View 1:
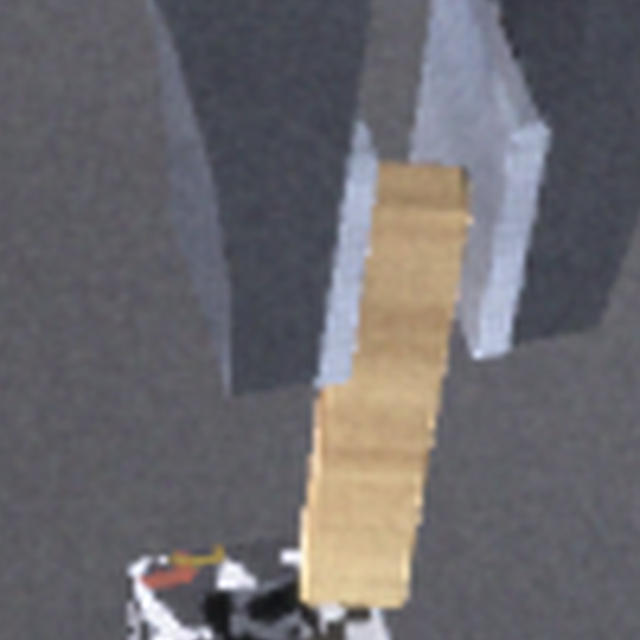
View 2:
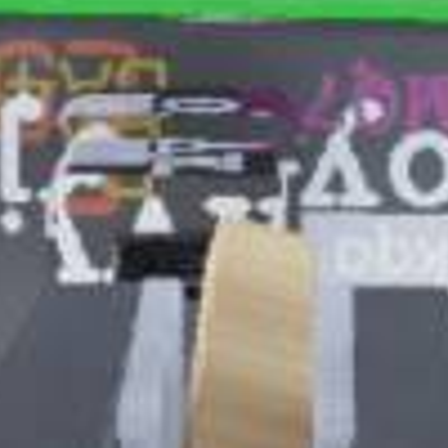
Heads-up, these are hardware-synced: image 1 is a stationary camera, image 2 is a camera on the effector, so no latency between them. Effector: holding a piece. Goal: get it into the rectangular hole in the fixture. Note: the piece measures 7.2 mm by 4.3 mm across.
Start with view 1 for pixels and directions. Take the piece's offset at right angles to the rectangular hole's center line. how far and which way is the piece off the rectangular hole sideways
6 mm right
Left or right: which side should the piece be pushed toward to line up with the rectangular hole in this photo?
left
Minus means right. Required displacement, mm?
6 mm
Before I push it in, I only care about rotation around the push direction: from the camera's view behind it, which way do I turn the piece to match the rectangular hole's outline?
Counterclockwise
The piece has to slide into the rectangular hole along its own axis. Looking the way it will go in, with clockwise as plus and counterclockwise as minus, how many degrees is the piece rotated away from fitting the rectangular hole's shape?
+15°
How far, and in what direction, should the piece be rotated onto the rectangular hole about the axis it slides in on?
15 degrees counterclockwise
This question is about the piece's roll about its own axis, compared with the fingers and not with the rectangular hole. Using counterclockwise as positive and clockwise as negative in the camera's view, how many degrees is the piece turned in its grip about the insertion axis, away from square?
-15°
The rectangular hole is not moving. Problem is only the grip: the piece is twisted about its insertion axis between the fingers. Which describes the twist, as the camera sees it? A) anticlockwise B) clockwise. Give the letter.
B
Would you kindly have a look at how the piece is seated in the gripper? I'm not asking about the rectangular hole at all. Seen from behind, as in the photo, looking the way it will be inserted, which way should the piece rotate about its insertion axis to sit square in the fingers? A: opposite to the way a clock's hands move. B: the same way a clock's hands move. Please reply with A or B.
A
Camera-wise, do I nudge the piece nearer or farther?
nearer
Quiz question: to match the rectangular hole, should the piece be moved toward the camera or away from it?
Toward it
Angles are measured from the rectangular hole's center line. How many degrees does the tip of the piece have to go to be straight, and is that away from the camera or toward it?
7°, toward the camera
